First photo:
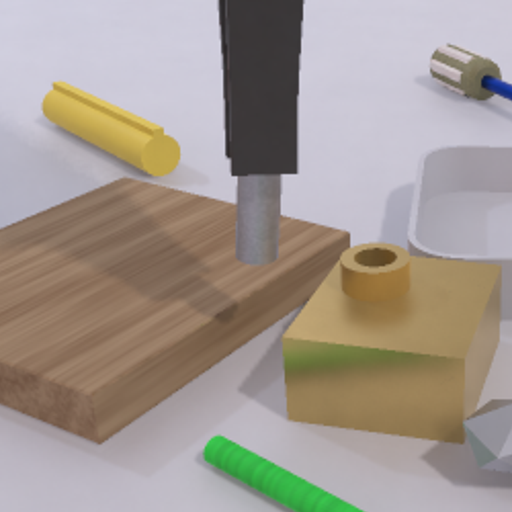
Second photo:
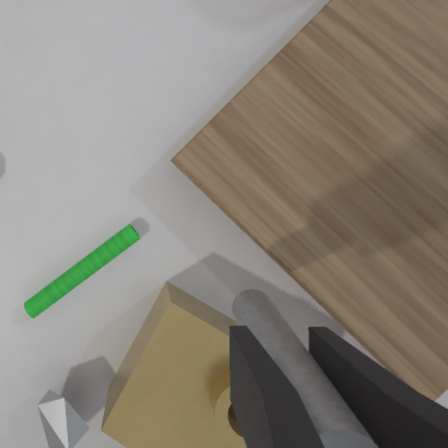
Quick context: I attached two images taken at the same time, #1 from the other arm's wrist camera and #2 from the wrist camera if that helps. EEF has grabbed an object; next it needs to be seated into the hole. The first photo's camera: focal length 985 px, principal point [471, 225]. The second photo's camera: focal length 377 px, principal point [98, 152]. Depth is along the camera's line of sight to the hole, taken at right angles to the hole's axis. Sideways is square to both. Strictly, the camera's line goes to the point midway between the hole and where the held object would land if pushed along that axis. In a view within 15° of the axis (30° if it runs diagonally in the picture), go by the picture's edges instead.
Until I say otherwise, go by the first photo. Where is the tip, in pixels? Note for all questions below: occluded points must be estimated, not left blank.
[256, 255]
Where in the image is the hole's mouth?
[375, 257]
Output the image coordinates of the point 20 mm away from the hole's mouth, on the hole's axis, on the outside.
[373, 196]
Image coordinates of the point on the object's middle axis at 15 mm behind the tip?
[258, 208]
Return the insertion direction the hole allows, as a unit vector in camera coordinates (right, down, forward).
[-0.01, 0.91, 0.41]
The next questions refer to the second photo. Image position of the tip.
[252, 308]
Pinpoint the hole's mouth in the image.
[249, 417]
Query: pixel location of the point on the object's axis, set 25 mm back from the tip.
[279, 354]
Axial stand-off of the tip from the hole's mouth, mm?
5 mm
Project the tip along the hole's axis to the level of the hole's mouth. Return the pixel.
[248, 303]
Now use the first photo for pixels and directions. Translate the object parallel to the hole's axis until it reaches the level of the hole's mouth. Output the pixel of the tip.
[257, 270]
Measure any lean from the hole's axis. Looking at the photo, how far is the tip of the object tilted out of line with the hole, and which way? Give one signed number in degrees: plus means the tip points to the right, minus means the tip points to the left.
-6°
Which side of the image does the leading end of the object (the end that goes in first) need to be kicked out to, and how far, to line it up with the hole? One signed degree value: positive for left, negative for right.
-6°
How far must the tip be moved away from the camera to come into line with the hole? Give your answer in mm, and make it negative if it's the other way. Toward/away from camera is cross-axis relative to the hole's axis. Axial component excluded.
4
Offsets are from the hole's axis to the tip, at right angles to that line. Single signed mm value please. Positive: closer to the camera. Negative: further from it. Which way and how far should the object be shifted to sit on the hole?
-4
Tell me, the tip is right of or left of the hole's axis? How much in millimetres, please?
35 mm left
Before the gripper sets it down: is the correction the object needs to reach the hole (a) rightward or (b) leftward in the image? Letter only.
a
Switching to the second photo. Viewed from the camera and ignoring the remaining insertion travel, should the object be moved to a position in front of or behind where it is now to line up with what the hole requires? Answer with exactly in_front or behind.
behind
